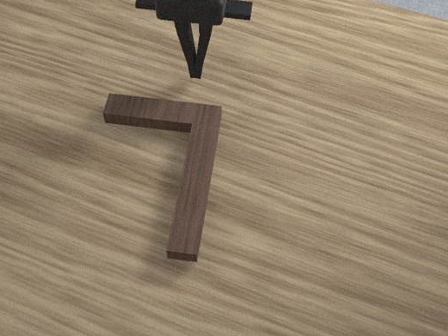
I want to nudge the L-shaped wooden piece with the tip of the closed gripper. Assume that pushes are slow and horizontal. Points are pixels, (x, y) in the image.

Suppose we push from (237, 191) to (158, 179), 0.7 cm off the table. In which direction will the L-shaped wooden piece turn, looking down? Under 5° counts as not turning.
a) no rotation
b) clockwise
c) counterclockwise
b
